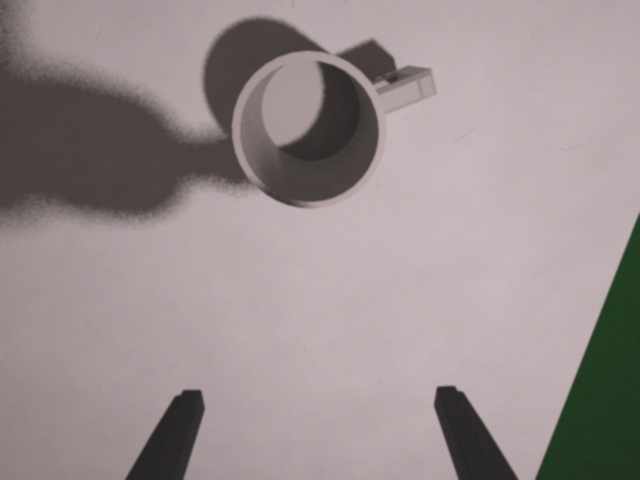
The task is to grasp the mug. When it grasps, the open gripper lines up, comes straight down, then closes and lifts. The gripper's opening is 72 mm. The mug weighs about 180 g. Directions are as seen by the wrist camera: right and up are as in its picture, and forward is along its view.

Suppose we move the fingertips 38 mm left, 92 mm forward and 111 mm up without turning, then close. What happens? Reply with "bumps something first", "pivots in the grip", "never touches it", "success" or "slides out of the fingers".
success

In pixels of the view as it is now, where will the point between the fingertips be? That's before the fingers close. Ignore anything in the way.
(251, 128)
